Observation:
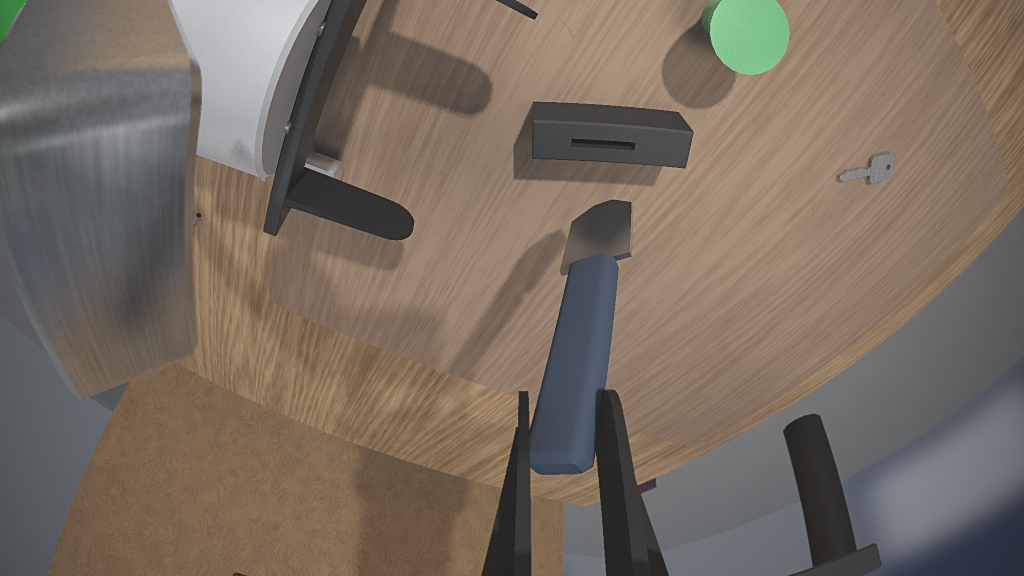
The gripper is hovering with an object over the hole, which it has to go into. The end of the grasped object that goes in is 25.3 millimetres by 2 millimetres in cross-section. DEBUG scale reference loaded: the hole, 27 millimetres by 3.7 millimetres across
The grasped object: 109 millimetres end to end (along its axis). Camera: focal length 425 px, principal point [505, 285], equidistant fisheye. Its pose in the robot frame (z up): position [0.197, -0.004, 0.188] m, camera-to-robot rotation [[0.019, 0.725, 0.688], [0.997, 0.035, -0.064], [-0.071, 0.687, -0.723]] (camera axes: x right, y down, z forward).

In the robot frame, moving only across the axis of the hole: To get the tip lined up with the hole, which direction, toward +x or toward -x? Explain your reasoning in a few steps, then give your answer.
Move to the right ≈ 6.0 mm, along [-0.32, 0.95, 0.00]
Move away from the viewer ≈ -15.6 mm, along [0.95, 0.32, 0.00]
x: 6.0 × -0.32 + -15.6 × 0.95 = -16.7 mm
=> -x

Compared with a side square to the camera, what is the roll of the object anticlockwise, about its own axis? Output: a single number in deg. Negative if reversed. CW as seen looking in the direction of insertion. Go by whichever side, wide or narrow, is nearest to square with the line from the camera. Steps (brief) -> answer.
Across its tip, its midline runs from [594, 206] to [612, 200]
Square to the camera, that would run from [593, 201] to [613, 204]
So it's rolled about 31° anticlockwise
=> 31

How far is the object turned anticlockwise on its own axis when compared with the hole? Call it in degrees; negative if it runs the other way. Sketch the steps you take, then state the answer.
Across its tip, its midline runs from [594, 206] to [612, 200]
Matched to the hole, that would run from [593, 201] to [613, 204]
So it's rolled about 31° anticlockwise
=> 31

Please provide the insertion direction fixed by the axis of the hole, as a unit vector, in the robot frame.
[0.00, 0.00, -1.00]

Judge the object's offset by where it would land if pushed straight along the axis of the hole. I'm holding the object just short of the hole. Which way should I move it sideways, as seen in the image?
Right.

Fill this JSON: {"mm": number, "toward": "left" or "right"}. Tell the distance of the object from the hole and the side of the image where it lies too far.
{"mm": 6.0, "toward": "left"}

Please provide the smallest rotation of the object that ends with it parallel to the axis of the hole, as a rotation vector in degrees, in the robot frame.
[-11, 0, 0]

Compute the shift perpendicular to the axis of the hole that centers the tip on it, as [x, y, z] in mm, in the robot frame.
[-16.7, 0.6, 0.0]

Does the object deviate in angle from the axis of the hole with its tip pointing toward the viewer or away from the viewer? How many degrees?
Away, 4°

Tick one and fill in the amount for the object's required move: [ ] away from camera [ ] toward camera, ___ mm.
Toward camera, 15.6 mm

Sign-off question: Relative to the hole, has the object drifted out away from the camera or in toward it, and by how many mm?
Out away from the camera, 15.6 mm

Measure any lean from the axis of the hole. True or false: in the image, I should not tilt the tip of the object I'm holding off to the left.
False

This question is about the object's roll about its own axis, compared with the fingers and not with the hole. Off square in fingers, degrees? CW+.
-31°
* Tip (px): [603, 203]
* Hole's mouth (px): [603, 144]
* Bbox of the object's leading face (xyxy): [594, 199, 613, 207]
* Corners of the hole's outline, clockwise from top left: [571, 138], [635, 142], [634, 150], [571, 146]
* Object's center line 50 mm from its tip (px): [590, 287]
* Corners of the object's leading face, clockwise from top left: [594, 205], [612, 199], [613, 201], [595, 207]
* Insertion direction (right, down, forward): [0.07, -0.69, 0.72]
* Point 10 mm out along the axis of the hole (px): [606, 154]
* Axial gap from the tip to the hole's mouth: 20.1 mm
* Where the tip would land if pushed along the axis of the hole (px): [598, 178]
